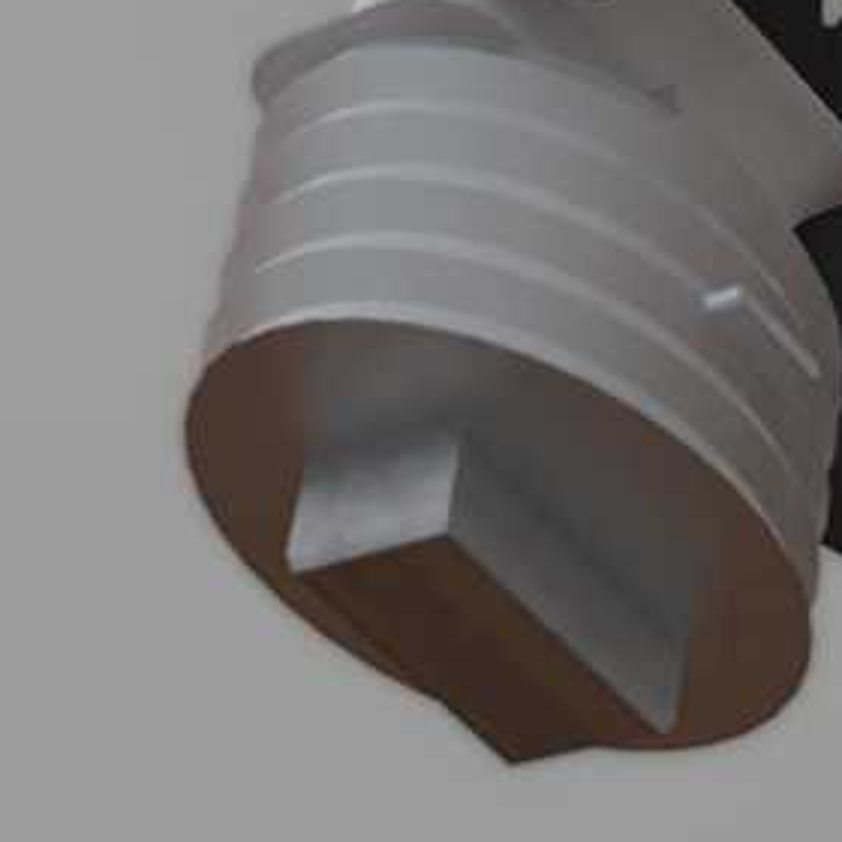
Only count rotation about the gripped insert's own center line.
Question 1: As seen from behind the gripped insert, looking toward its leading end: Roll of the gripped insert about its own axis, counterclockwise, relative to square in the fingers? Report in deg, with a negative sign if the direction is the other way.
-15.7
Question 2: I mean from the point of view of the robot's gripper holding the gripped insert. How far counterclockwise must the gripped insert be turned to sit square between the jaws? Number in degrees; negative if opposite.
15.7
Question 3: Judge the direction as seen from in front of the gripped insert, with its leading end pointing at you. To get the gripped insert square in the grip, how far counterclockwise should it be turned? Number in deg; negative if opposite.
-15.7
